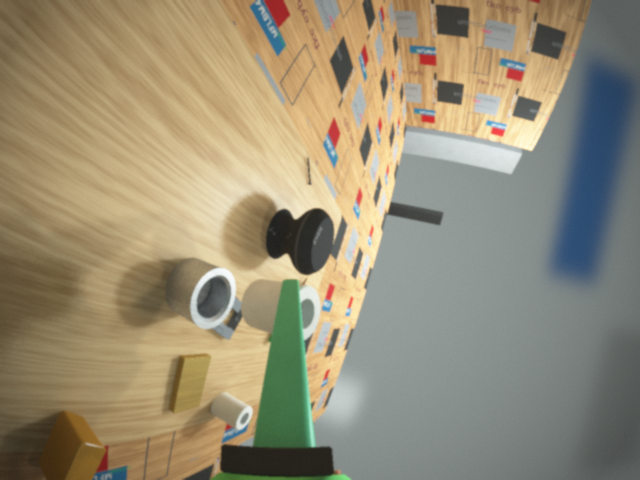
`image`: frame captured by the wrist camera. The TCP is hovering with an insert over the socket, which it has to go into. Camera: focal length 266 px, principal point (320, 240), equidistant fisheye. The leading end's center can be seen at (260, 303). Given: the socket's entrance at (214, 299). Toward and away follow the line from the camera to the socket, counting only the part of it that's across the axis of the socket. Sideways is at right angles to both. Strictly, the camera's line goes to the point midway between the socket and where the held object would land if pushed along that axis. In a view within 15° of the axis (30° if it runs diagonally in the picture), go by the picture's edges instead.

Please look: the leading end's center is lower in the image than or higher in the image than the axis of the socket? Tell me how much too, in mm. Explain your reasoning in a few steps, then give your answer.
Leading end at (260, 303), socket at (214, 299)
Gap along the axis ≈ 33.5 mm
Pushed straight in, it lands at (214, 284)
Its miss has a component of 13.2 px up in the image
Scale that way ≈ 1.66 px/mm
Offset = 13.2 / 1.66 = 8.0 mm
Answer: Higher, 8.0 mm
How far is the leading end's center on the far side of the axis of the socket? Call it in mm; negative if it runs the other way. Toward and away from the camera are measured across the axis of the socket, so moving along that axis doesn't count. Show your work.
Leading end at (260, 303), socket at (214, 299)
Gap along the axis ≈ 33.5 mm
Pushed straight in, it lands at (214, 284)
Its miss has a component of 5.6 px towards the camera
Scale that way ≈ 1.08 px/mm
Offset = 5.6 / 1.08 = 5.2 mm
Answer: -5.2
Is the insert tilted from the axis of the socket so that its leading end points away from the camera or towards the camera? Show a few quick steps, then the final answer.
If it were straight, the insert would be seen about 60° from end-on
It's seen about 46° from end-on
Its rear end leans 60 - 46 = 14° towards the camera, so its leading end points away from the camera
Answer: Away
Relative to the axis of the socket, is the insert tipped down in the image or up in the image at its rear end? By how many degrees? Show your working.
Leading end at (260, 303)
20 mm back along its center line: (290, 310)
If it were straight, that would be at (293, 316)
The difference has a component of 4.2 px up in the image
At about 2.05 px/mm, that's 4.2 / 2.05 = 2.0 mm
Its rear end leans asin(2.0 / 20) = 6° that way, so its leading end points down in the image
Answer: Up, 6 degrees
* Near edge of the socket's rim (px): (201, 293)
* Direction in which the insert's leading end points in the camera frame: [-0.85, -0.01, 0.53]
